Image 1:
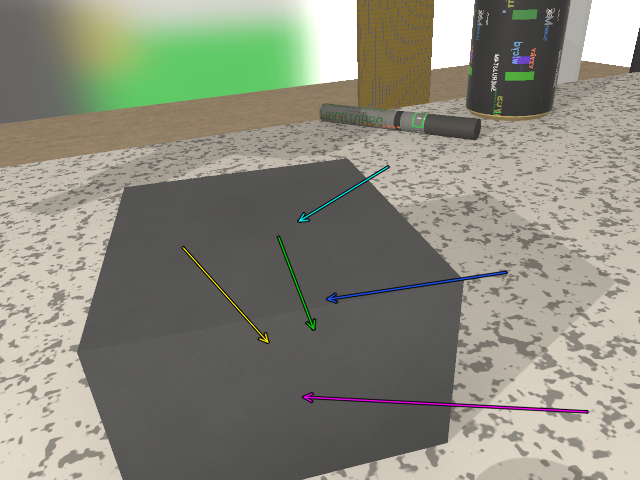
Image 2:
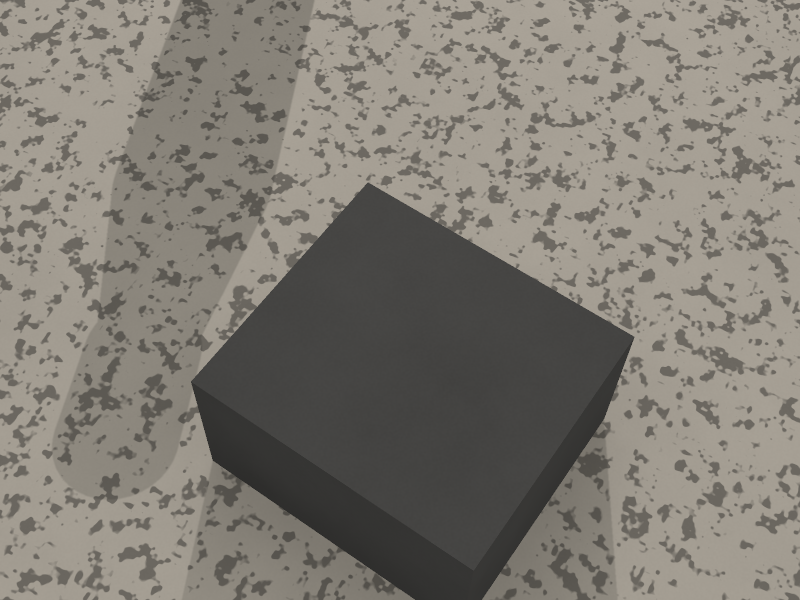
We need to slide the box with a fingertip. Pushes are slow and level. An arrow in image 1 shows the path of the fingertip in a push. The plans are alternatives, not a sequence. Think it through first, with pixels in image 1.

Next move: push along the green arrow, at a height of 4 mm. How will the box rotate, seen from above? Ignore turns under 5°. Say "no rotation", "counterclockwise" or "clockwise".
Center of mass: (266, 299)
Path: (278, 237) to (313, 328)
Looking along the push, its line passes 16 mm left of the center of mass.
Pushing on the left turns it clockwise.
Answer: clockwise

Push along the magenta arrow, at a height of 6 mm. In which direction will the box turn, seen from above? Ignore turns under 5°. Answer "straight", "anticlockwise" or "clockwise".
Center of mass: (266, 299)
Path: (587, 411) to (304, 397)
Looking along the push, its line passes 20 mm left of the center of mass.
Pushing on the left turns it clockwise.
Answer: clockwise
